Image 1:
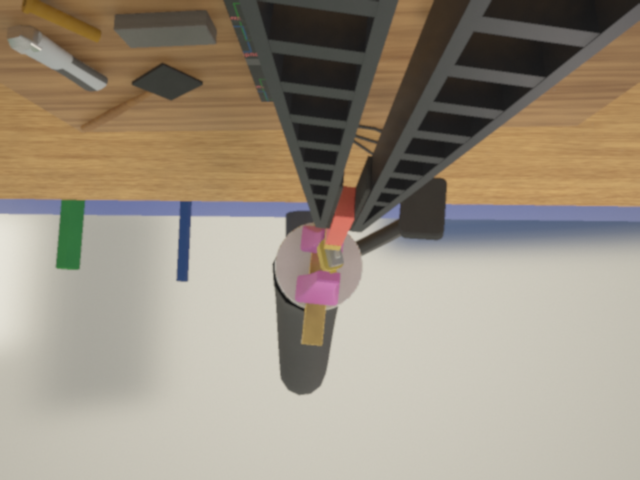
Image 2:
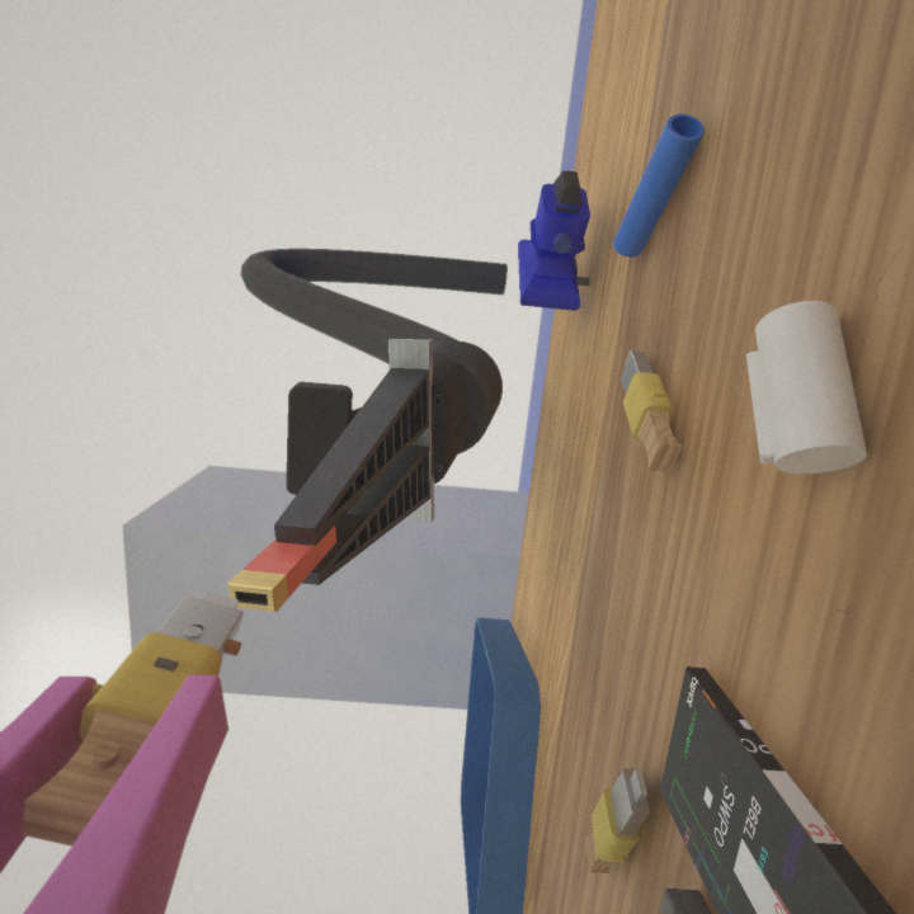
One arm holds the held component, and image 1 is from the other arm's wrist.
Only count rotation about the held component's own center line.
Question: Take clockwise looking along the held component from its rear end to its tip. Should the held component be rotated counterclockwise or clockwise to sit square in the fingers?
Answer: Counterclockwise

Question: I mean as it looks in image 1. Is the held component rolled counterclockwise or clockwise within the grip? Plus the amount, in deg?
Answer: Counterclockwise, 19°
